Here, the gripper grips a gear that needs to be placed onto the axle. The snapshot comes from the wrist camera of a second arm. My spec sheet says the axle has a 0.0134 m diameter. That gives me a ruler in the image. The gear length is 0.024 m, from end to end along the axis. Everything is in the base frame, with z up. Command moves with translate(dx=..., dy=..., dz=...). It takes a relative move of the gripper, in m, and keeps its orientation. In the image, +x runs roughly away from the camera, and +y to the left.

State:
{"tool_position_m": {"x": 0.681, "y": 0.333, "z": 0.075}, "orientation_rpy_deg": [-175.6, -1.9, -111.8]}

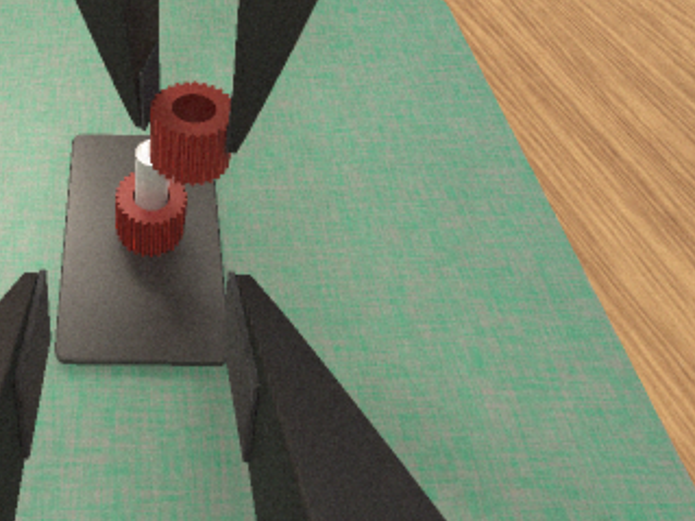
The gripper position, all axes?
{"x": 0.681, "y": 0.333, "z": 0.075}
